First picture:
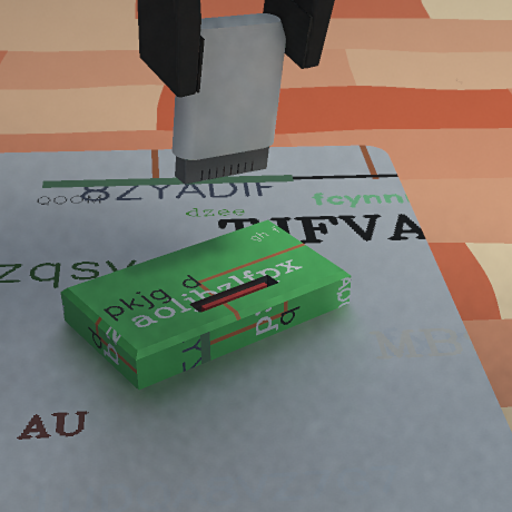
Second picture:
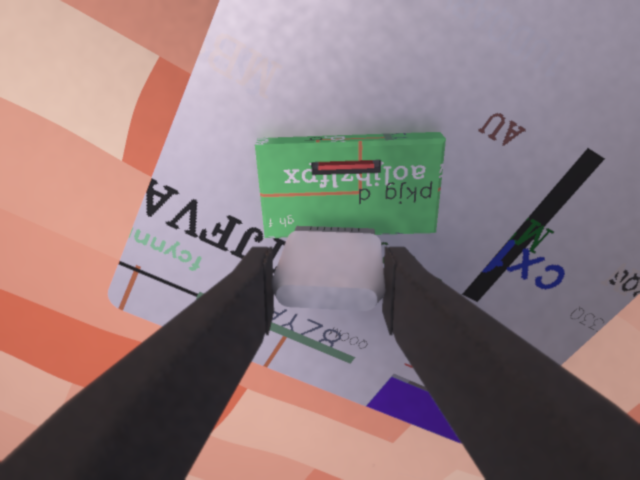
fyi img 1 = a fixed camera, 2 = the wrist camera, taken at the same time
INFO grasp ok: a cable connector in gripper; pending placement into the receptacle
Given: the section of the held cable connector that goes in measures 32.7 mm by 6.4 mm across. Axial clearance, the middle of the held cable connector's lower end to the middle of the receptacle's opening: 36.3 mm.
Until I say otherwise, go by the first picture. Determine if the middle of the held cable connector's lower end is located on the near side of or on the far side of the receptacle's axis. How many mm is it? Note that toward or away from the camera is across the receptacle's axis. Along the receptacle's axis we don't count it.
17.2 mm to the far side

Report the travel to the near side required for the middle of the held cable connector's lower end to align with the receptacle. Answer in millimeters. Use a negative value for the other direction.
17.2

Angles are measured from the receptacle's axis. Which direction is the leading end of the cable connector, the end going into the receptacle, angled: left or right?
left

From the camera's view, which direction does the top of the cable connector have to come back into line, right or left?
Left

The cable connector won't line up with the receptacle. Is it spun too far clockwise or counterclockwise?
It's spun 2° too far clockwise.

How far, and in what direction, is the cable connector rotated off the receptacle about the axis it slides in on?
2 degrees clockwise
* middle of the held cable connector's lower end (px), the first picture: (221, 172)
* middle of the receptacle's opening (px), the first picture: (234, 293)
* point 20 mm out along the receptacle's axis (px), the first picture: (233, 241)
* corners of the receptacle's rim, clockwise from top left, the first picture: (188, 304), (267, 274), (279, 282), (199, 312)
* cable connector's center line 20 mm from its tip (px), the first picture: (226, 115)
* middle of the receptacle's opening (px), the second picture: (346, 167)
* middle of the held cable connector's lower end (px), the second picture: (334, 233)
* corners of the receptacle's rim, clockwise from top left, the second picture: (310, 161), (381, 159), (380, 173), (311, 175)
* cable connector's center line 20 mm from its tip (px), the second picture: (331, 255)
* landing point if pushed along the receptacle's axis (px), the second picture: (332, 199)
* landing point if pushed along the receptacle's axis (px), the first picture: (224, 267)

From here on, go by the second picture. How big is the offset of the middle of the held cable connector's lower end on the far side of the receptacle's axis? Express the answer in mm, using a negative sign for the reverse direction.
15.5

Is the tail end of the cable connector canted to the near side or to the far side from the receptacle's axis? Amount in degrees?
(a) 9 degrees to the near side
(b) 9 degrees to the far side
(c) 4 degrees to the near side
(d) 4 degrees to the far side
c
